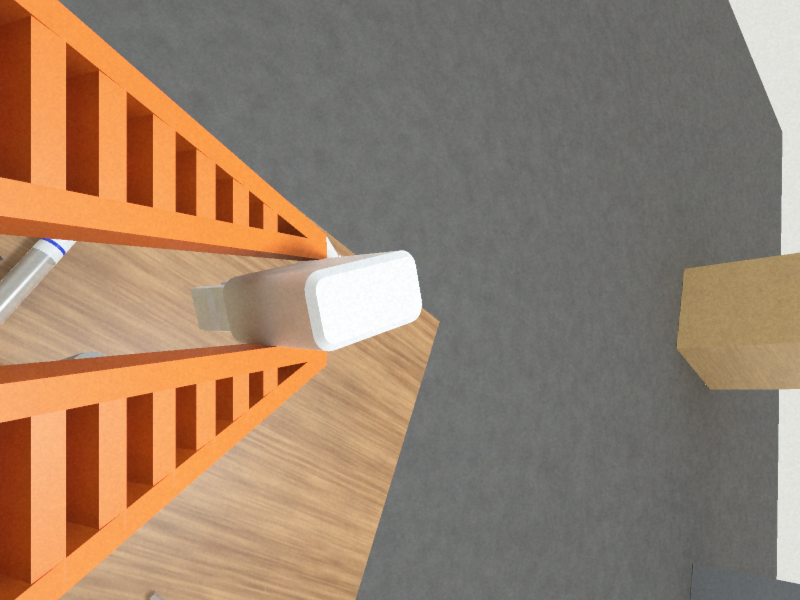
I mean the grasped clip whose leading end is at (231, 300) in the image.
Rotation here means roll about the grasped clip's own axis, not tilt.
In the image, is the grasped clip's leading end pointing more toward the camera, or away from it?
Away

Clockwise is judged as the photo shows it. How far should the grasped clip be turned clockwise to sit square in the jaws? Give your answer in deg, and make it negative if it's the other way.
13

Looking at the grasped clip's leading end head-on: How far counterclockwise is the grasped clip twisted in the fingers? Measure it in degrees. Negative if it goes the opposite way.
-13
